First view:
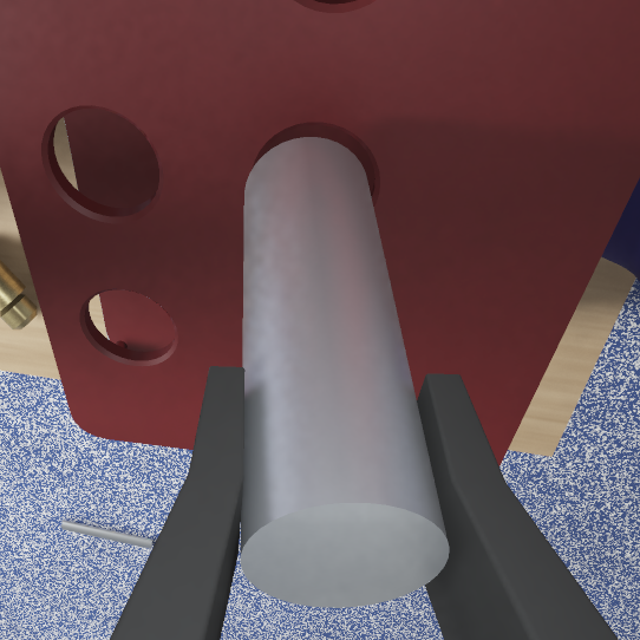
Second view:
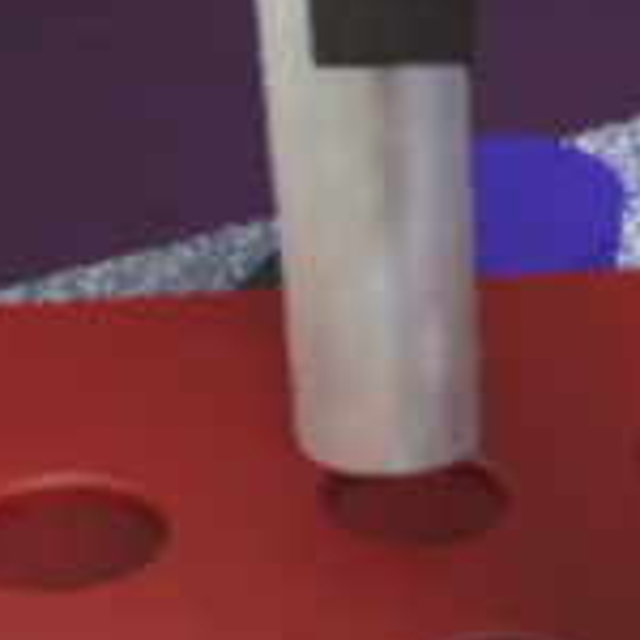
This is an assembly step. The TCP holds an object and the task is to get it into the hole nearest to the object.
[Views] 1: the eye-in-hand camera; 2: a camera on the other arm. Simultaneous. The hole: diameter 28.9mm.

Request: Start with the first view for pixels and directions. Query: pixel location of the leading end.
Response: [305, 197]

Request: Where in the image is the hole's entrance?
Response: [314, 186]

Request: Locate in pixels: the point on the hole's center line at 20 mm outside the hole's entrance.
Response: [306, 232]

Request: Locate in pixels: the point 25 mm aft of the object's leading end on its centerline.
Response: [312, 263]

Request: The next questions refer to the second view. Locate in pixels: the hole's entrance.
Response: [418, 493]

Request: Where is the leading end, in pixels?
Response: [390, 435]

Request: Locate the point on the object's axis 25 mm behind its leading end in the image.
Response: [381, 290]

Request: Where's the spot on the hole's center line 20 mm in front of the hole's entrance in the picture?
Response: [416, 391]

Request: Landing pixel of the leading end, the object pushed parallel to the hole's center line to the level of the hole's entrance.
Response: [392, 499]

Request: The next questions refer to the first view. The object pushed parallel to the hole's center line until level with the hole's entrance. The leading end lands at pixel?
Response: [311, 168]

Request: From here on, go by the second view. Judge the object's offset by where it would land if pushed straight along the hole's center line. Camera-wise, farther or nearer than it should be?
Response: Nearer

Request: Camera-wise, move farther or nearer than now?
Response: Farther

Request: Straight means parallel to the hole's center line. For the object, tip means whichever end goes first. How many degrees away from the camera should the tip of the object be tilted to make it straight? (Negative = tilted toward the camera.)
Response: 8.4°

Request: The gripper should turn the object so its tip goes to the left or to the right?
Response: So the tip goes to the left.

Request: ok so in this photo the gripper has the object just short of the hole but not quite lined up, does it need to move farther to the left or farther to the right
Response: farther to the right

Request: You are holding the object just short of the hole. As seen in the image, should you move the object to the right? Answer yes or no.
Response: Yes

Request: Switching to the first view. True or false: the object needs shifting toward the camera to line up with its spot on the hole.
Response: False

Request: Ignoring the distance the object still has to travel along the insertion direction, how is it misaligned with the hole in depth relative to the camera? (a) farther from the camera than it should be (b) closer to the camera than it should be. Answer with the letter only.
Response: b

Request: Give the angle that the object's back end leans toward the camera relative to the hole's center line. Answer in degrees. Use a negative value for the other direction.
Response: 1.0
